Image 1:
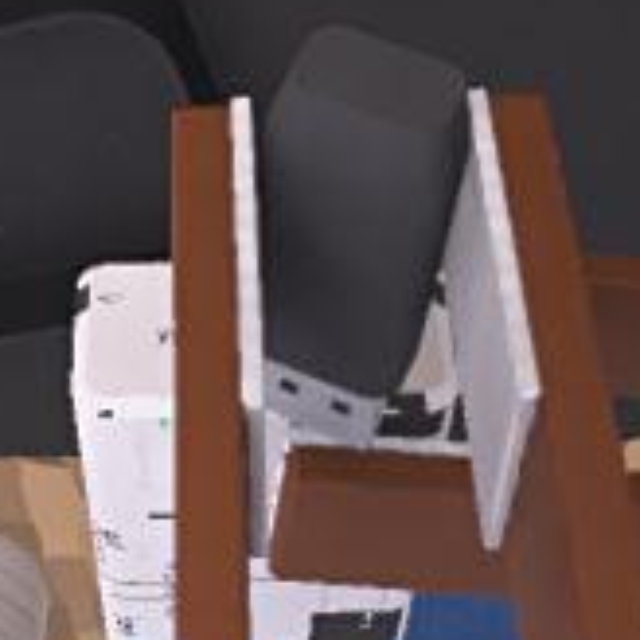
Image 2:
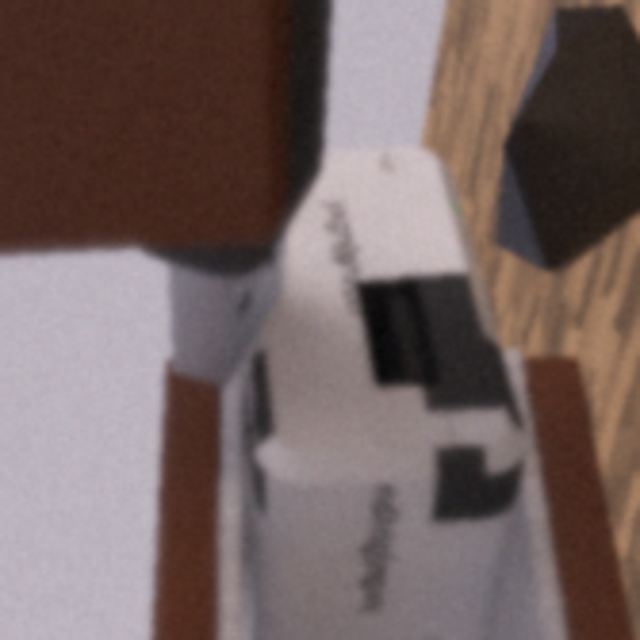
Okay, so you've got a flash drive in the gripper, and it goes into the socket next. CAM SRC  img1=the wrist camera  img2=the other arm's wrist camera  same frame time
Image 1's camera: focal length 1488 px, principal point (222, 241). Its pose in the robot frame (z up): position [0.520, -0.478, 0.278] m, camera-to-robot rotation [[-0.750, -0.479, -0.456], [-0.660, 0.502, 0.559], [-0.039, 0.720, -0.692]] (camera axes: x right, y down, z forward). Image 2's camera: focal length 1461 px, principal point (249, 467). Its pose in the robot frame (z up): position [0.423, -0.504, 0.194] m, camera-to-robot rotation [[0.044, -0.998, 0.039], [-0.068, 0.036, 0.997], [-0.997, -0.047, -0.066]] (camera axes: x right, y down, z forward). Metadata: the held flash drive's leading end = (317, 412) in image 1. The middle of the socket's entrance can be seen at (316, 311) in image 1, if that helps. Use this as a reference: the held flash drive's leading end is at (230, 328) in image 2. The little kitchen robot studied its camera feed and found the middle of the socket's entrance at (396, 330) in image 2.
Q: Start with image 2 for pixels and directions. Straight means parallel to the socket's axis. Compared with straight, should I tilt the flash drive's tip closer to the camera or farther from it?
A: Closer to the camera.
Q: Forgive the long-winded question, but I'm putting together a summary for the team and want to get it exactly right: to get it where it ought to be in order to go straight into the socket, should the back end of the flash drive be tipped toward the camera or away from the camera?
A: Away
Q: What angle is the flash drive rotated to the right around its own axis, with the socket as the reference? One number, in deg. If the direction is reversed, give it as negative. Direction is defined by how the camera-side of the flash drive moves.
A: -26
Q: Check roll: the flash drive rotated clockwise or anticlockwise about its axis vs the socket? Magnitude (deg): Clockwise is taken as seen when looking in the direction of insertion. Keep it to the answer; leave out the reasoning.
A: 26 deg clockwise
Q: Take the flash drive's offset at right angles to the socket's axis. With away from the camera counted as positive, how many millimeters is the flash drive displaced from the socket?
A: -1 mm
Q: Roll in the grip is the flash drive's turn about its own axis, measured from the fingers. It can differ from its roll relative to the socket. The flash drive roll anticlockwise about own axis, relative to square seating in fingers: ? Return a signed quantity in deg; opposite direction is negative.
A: -26
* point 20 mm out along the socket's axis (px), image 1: (327, 185)
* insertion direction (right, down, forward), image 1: [0.00, 0.63, 0.78]
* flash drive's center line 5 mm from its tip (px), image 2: (230, 279)
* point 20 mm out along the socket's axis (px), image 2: (417, 102)
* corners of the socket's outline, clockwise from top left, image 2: (353, 279), (416, 276), (442, 385), (374, 388)
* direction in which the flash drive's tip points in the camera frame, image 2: [-0.01, 0.65, 0.76]
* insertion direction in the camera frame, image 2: [0.00, 0.69, 0.73]
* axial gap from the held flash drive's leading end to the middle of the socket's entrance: 0 mm
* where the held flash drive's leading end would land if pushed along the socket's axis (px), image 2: (230, 332)
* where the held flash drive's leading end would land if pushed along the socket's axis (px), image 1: (317, 414)
